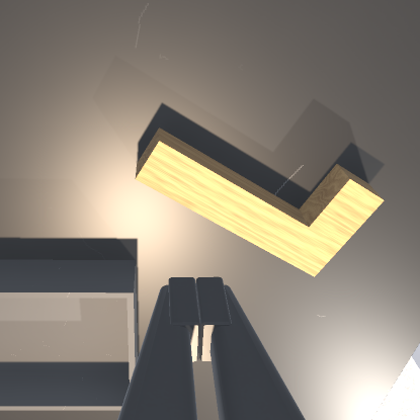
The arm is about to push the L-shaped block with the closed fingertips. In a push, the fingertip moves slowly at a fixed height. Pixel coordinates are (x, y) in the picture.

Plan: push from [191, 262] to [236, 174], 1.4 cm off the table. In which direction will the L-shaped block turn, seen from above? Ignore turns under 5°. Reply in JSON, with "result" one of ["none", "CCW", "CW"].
{"result": "CW"}
